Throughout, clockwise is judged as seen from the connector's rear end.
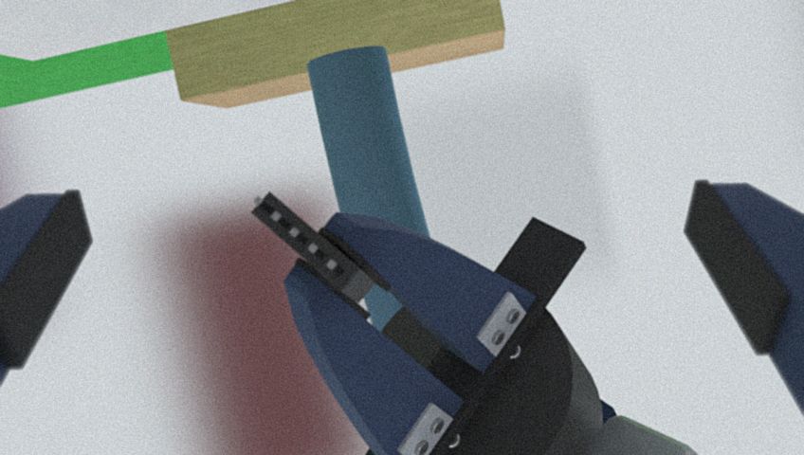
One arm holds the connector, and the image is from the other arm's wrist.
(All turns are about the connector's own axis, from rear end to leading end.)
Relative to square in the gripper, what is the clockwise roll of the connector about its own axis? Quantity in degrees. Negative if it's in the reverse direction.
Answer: -5
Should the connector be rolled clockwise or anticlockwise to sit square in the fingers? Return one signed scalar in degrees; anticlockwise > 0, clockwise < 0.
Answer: -5
